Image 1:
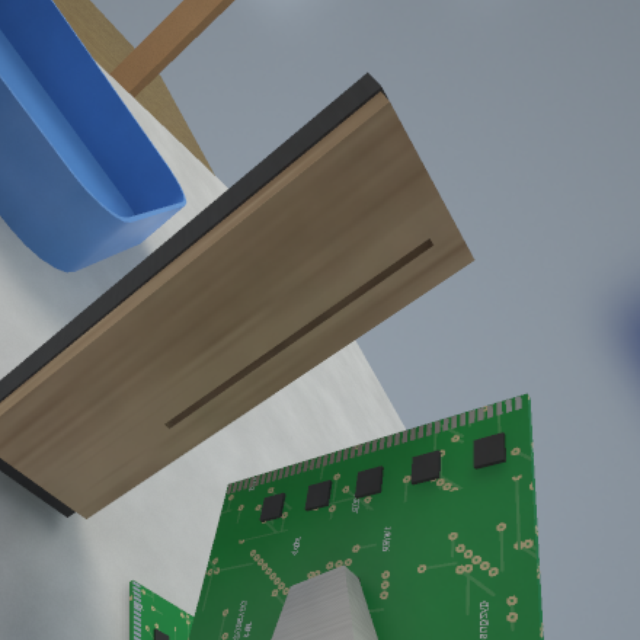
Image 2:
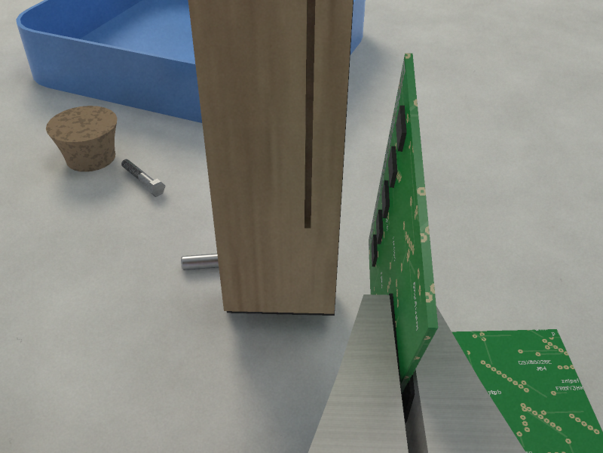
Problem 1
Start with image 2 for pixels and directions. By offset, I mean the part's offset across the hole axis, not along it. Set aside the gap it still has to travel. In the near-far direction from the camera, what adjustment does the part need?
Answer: Move it farther from the camera.
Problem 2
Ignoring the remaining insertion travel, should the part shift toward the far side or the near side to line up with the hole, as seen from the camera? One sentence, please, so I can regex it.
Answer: It should shift toward the far side.
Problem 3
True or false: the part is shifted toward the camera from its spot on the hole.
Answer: True
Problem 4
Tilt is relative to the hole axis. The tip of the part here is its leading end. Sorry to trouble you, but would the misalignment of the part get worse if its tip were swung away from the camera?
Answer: No
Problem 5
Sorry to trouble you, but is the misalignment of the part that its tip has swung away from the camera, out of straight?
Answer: No
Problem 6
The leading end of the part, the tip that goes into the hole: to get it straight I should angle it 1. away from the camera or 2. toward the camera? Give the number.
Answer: 1
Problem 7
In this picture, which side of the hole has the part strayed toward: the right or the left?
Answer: It has strayed toward the right.
